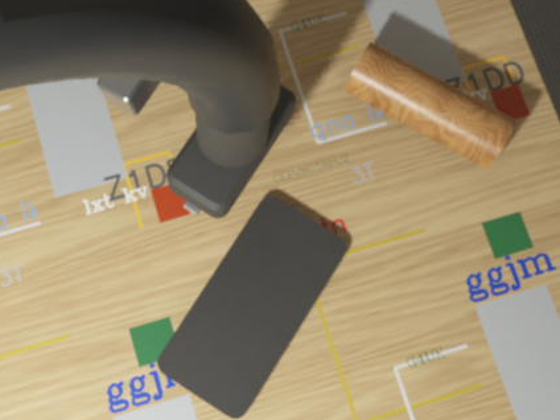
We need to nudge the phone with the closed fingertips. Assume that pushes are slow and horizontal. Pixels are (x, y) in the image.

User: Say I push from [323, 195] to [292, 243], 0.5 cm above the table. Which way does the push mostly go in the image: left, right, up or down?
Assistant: down

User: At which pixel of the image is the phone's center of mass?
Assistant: [253, 305]

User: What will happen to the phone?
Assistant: It slides along with almost no turn.
